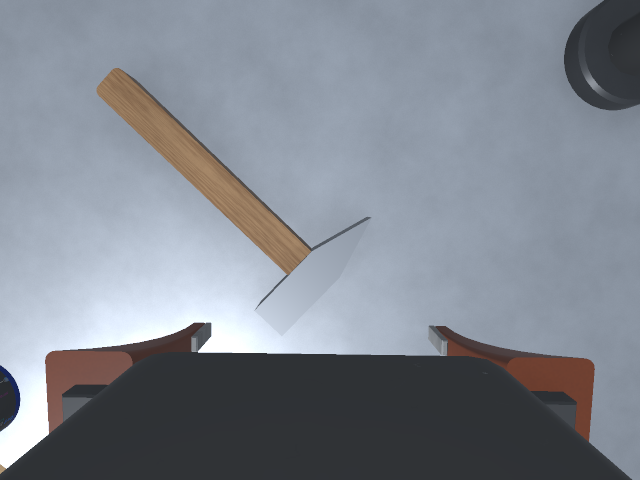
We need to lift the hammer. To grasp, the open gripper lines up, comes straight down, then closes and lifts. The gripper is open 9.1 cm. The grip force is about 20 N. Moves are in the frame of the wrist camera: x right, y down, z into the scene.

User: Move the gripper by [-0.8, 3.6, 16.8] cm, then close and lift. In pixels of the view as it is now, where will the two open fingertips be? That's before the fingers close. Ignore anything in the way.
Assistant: [259, 322] and [361, 324]

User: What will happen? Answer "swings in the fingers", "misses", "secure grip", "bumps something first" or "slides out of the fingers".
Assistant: slides out of the fingers

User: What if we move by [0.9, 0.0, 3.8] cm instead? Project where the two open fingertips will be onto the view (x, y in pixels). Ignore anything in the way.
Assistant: [250, 311] and [423, 313]

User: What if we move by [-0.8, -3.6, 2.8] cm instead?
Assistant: [211, 243] and [394, 246]

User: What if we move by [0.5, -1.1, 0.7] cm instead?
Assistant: [228, 300] and [434, 303]

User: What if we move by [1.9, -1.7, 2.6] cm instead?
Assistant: [265, 281] and [450, 283]

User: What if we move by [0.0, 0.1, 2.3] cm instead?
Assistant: [225, 318] and [413, 321]

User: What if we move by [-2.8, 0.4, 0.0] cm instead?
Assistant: [146, 339] and [362, 342]

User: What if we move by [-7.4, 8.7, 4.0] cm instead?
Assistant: [94, 474] and [265, 476]

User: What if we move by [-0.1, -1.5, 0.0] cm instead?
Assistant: [208, 293] and [424, 296]
